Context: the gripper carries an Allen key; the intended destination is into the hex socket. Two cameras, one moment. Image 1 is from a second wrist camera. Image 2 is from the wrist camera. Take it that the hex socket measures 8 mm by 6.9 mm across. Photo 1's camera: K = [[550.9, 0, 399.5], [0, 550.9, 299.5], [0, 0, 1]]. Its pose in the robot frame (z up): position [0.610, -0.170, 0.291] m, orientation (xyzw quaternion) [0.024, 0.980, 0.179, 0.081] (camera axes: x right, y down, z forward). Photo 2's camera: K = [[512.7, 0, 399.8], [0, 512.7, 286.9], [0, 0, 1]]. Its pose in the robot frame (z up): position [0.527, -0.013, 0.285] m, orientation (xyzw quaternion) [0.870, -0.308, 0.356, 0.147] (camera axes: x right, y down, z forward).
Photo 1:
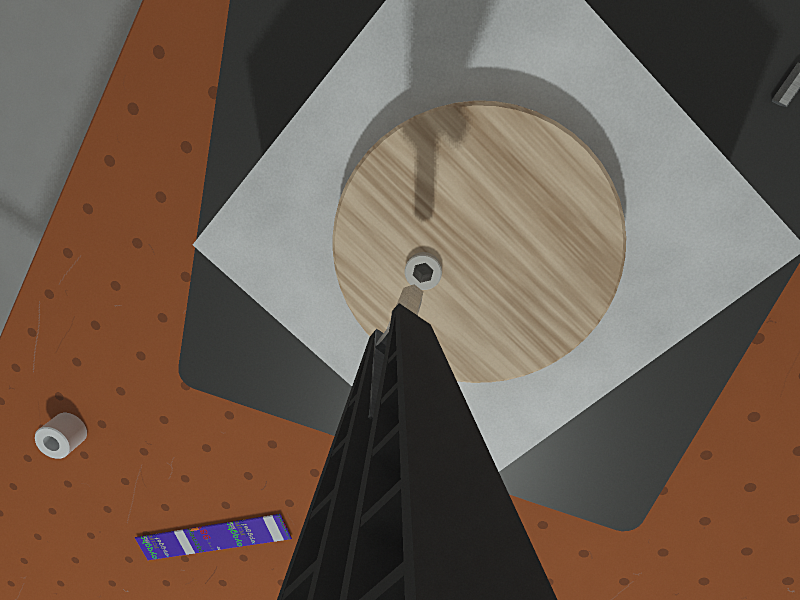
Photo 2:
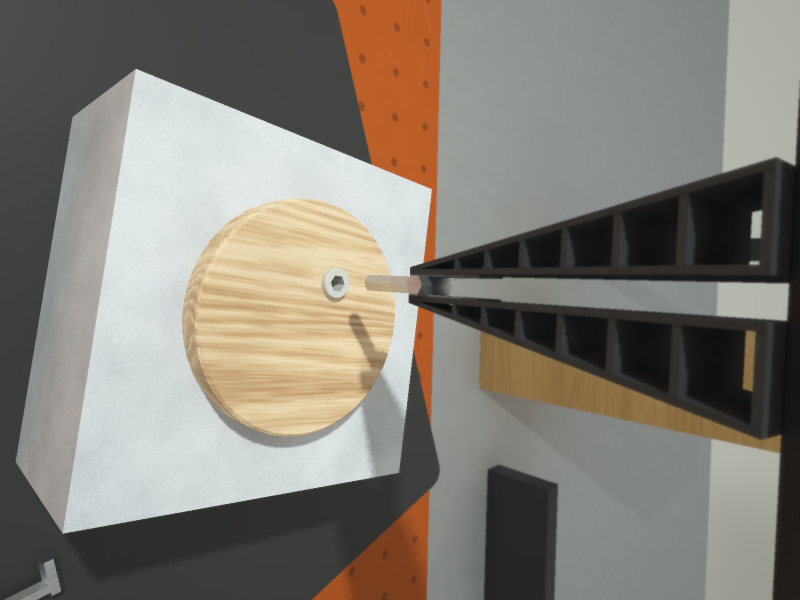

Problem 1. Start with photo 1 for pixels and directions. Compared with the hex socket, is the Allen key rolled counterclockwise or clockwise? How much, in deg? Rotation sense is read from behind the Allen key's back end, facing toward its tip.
5° counterclockwise
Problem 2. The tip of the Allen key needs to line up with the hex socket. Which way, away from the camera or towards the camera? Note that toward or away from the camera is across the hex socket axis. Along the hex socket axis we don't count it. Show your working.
Photo 1: tip at (412, 294), hex socket at (422, 272)
Photo 2: tip at (370, 282), hex socket at (337, 283)
Let g be the gap along the axis, d the offset away from photo 1's camera, and s the offset to the right in photo 1
s ≈ -0.7 mm
In photo 1 it looks 7.7 mm out along the axis: 0.33 g + 0.94 d + 0.01 s = 7.7
In photo 2 it looks 13.5 mm out along the axis: 0.62 g - 0.26 d - 0.74 s = 13.5
Solving: g = 21.2 mm, d = 0.7 mm
So: Towards
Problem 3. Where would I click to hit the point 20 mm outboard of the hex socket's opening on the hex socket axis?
(416, 291)
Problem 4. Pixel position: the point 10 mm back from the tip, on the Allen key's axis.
(408, 305)
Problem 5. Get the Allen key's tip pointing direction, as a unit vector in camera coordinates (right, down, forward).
[0.14, -0.35, 0.92]
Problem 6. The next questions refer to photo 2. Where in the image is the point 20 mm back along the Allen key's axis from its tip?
(403, 284)
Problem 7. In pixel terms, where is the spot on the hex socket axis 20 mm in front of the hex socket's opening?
(367, 285)
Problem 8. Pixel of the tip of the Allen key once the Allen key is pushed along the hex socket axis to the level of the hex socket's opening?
(338, 281)
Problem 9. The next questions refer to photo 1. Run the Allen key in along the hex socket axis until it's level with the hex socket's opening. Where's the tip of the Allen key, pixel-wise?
(420, 274)
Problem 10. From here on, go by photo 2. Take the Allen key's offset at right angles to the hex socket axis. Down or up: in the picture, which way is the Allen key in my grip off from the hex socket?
up
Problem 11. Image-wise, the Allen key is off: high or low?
High
